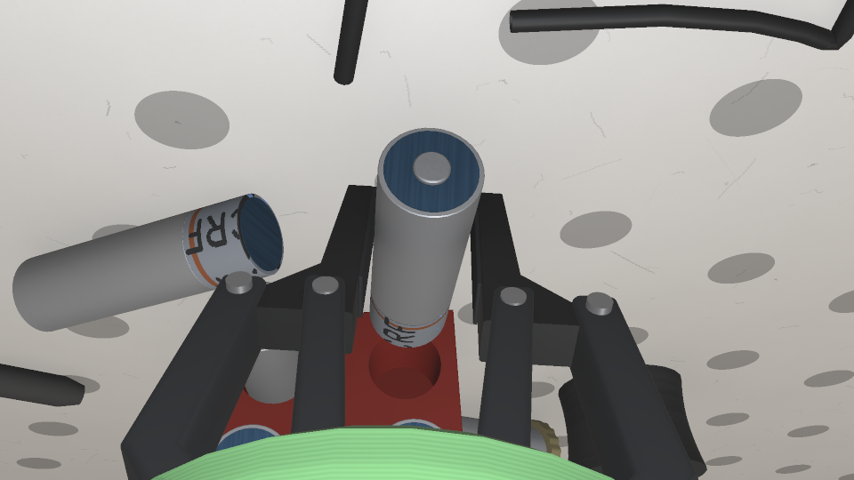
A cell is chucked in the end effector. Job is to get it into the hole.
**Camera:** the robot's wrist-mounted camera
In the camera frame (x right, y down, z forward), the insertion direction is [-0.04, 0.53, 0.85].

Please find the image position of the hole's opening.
[404, 364]
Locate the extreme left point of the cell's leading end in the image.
[369, 308]
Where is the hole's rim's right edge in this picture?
[441, 366]
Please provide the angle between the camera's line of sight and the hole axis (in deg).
22°
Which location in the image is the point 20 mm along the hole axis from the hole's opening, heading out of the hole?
[406, 338]
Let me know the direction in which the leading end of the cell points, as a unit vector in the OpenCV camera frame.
[-0.08, 0.49, 0.87]
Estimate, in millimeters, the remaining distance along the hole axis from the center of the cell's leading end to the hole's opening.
40.6 mm
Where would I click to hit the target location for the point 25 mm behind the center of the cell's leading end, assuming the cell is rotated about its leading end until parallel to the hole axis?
[410, 267]
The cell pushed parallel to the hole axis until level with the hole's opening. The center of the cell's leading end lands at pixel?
[404, 367]
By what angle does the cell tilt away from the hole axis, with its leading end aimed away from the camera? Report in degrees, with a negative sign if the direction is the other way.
2
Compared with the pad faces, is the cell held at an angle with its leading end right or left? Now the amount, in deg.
left, 3°
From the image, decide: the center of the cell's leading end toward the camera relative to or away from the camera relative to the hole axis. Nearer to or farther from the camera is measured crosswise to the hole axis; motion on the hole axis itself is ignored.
toward
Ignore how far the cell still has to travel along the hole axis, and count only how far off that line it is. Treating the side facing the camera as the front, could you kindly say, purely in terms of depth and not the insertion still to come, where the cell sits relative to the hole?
In front of it
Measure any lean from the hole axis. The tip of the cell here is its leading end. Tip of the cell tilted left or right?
Left
